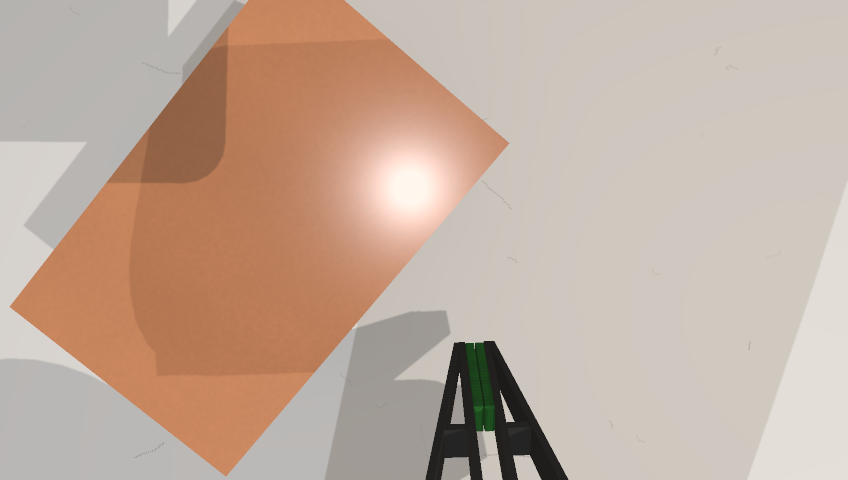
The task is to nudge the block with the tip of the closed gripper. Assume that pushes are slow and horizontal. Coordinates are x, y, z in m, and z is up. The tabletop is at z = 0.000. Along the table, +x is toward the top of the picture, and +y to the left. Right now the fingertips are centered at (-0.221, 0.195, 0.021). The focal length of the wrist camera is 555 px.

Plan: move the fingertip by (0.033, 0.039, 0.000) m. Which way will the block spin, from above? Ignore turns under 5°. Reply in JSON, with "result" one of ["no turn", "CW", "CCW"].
{"result": "no turn"}
